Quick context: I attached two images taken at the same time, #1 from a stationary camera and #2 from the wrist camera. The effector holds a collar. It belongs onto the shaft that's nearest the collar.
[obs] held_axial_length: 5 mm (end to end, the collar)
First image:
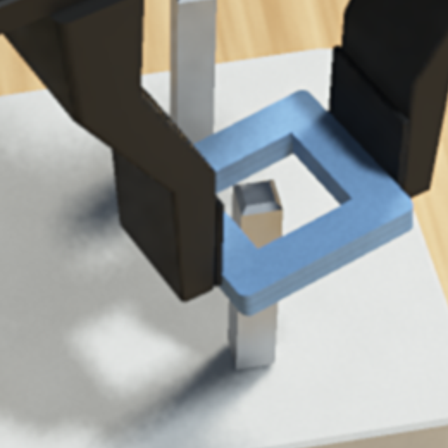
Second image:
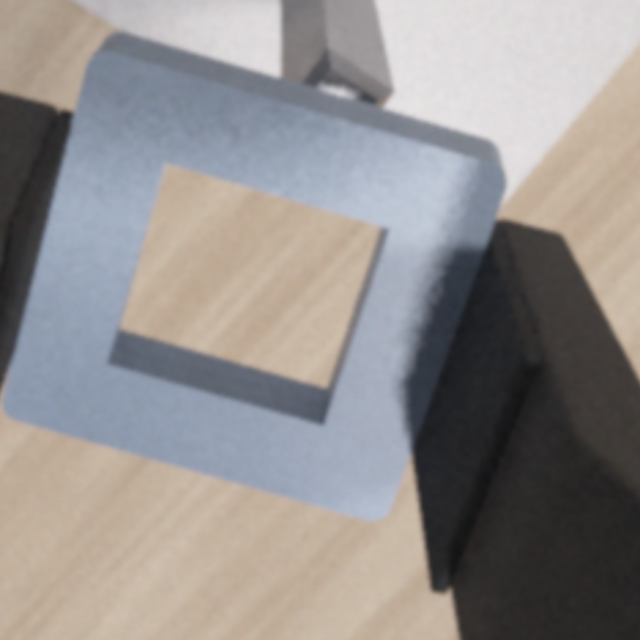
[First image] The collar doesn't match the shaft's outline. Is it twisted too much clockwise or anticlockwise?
anticlockwise

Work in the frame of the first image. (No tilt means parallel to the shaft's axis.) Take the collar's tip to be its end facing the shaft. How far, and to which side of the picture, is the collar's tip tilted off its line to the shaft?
5° to the right

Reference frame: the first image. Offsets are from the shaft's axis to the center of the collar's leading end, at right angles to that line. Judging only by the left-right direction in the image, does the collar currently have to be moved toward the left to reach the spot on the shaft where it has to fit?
Yes

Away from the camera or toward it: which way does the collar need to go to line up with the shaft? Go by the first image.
away

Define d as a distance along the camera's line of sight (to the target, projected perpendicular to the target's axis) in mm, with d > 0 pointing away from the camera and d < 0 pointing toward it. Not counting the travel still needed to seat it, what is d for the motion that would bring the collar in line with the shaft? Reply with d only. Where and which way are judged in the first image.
12
